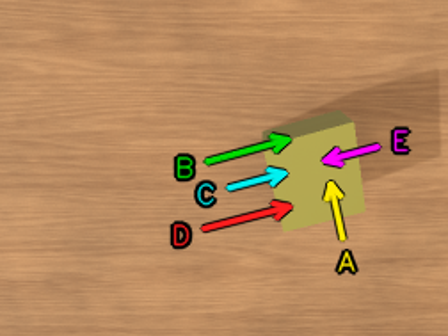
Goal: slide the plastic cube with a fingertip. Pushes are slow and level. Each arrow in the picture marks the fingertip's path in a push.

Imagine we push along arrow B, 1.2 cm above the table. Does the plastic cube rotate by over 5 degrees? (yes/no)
yes

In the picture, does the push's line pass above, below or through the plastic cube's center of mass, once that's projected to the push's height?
Above it

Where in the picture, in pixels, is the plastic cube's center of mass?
(311, 169)

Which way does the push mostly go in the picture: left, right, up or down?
right

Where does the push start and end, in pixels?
From (207, 161) to (287, 139)
